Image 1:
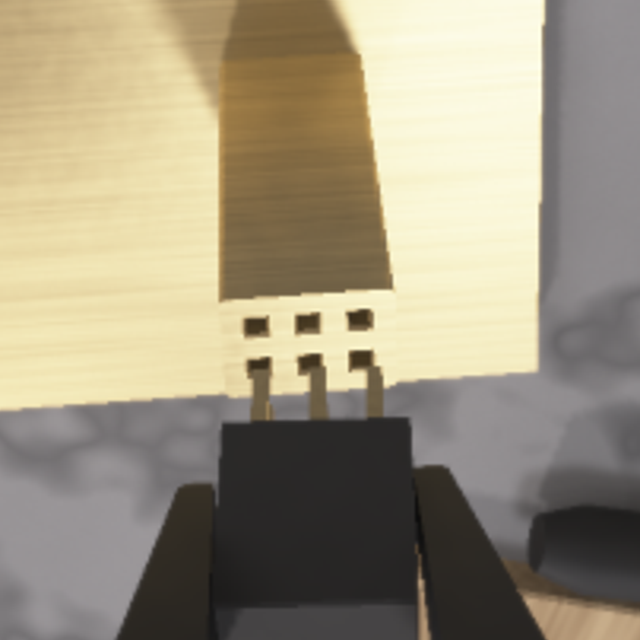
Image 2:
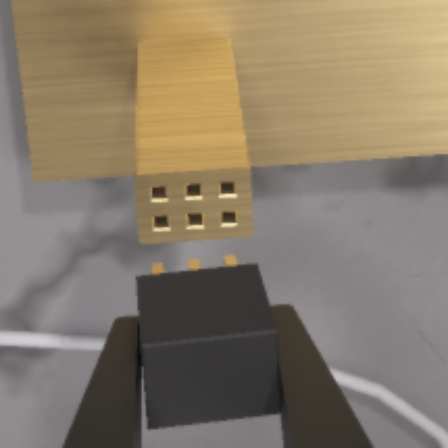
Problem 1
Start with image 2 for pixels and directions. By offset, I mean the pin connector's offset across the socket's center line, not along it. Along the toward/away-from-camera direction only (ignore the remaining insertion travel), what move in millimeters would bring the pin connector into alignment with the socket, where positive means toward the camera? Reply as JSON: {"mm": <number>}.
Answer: {"mm": 4}
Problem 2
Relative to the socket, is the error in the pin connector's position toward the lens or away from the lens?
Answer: Away from the lens
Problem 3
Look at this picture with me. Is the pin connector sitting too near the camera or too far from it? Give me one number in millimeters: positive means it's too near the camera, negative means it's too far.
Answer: -4 mm
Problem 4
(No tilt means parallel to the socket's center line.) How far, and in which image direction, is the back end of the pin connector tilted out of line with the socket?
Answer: 3° to the right
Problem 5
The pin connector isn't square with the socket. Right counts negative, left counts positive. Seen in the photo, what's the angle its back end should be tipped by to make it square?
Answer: 3°
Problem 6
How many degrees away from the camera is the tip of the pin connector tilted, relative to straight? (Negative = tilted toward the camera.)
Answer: 10°
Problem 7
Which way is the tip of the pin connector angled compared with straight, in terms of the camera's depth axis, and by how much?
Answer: Away from the camera, 10°
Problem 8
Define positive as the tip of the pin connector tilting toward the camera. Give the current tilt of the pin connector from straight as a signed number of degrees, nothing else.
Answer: -10
